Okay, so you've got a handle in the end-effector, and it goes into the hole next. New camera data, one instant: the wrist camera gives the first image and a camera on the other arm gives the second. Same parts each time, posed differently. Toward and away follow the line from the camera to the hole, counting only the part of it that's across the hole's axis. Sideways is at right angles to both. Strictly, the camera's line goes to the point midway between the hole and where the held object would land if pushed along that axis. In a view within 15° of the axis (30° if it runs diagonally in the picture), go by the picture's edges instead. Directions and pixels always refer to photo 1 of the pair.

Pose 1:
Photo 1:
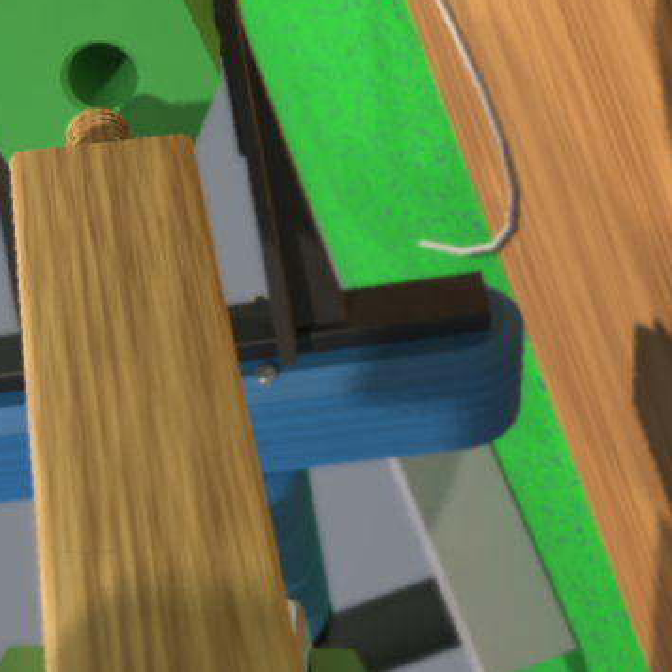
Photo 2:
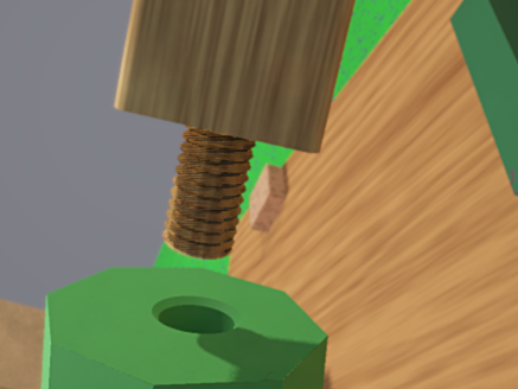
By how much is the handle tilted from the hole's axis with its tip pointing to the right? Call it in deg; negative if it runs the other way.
-9
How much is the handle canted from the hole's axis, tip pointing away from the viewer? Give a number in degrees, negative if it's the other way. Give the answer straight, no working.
-4
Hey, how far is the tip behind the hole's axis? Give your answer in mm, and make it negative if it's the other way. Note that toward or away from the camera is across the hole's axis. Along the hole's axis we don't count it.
3
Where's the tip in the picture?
(97, 135)
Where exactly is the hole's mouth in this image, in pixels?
(102, 80)

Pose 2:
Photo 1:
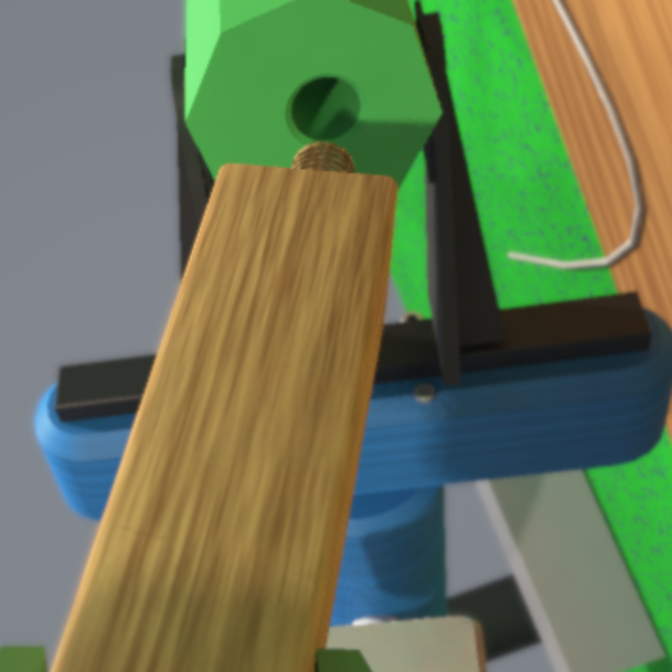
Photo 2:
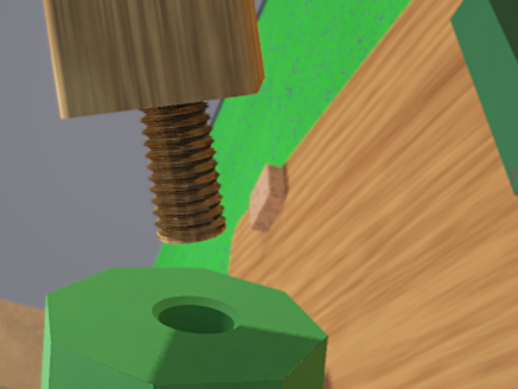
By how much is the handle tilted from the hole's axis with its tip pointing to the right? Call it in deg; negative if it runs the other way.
12
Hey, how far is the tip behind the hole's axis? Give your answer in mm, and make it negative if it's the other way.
2
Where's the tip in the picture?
(323, 169)
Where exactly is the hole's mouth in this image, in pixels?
(326, 112)

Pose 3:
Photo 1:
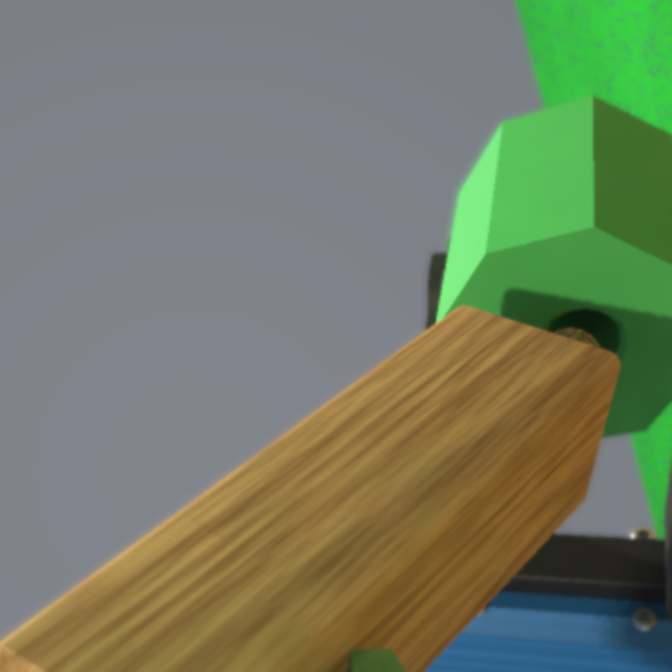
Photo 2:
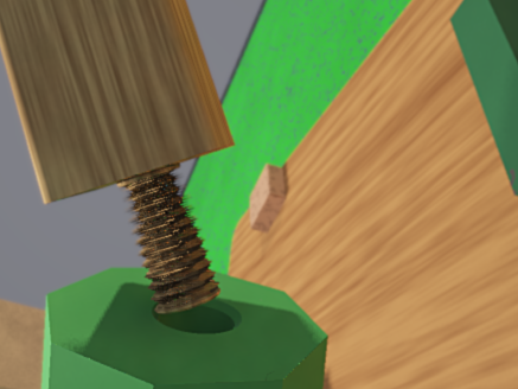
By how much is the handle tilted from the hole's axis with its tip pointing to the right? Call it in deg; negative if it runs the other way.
22
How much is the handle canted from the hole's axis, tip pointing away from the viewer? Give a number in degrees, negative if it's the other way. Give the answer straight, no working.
12
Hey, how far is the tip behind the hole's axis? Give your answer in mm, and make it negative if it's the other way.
1
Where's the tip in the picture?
(573, 357)
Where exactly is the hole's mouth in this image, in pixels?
(582, 343)

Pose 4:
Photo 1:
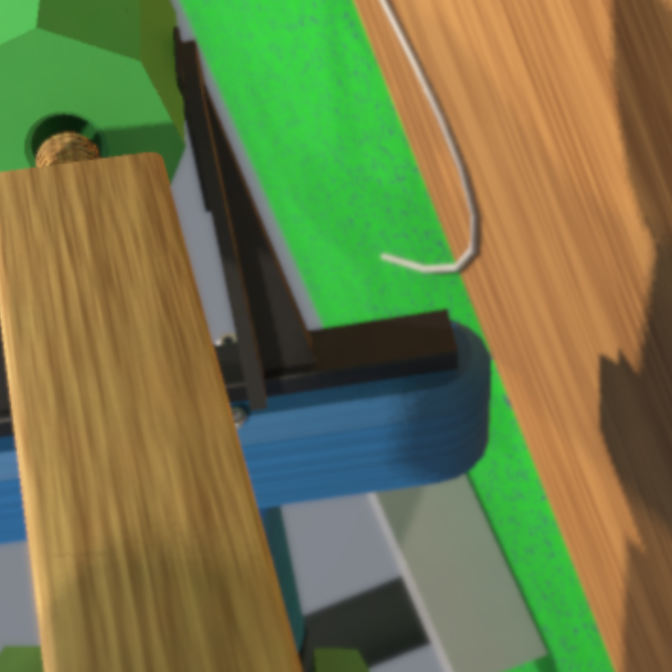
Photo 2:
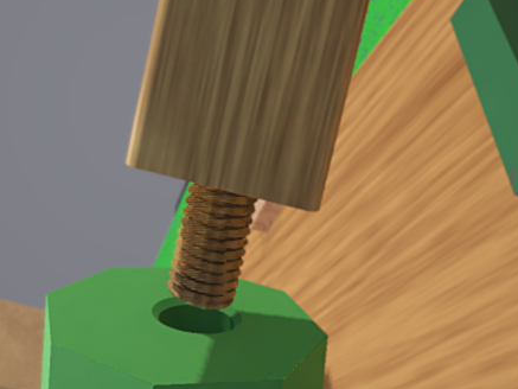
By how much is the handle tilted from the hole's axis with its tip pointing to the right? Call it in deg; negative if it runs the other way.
-8
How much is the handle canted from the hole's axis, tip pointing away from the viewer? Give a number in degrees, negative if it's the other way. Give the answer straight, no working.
-1
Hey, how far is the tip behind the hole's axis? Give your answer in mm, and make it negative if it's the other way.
0
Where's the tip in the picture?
(67, 159)
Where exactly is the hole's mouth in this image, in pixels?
(66, 150)

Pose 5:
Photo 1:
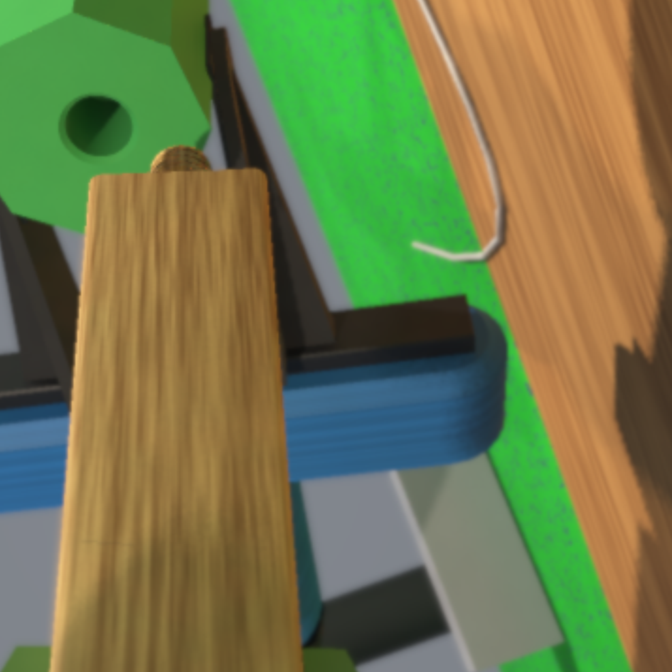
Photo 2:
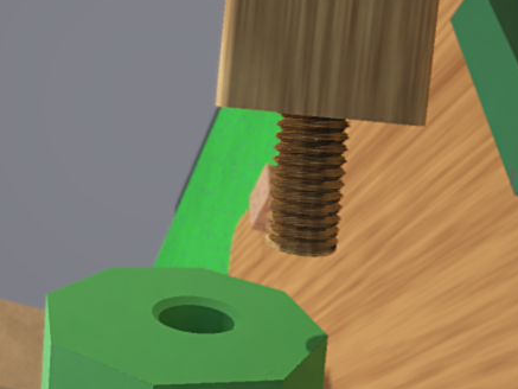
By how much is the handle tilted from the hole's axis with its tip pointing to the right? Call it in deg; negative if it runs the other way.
-1
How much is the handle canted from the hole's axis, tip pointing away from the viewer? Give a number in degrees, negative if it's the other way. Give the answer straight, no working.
0
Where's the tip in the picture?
(181, 171)
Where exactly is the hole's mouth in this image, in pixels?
(98, 129)

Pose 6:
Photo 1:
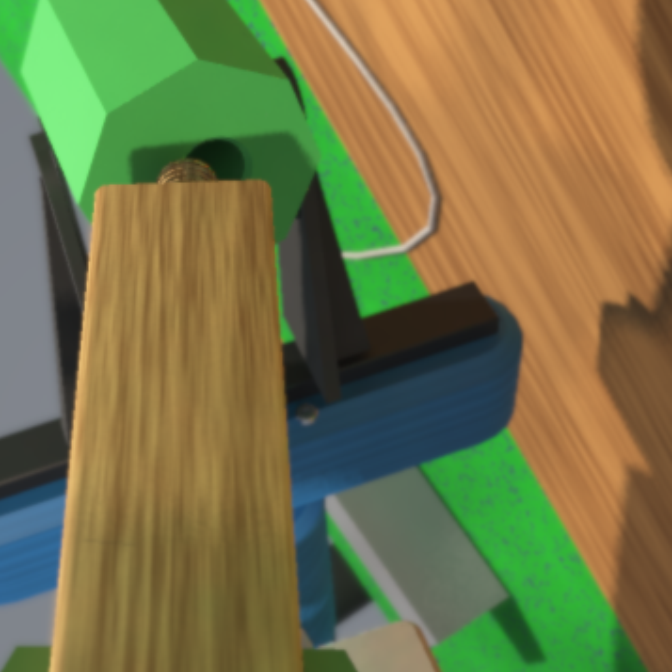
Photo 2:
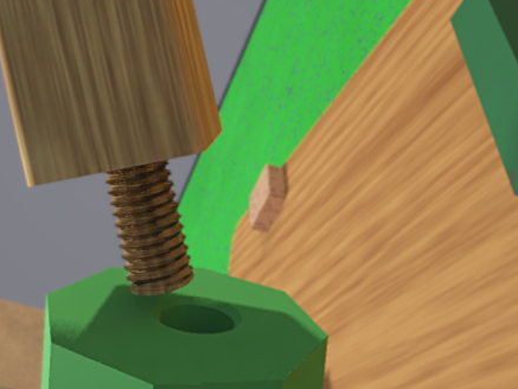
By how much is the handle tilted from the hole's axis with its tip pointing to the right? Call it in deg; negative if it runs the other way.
15
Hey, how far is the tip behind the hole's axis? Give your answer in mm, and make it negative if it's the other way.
-3
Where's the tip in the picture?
(187, 185)
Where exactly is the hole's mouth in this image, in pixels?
(214, 174)
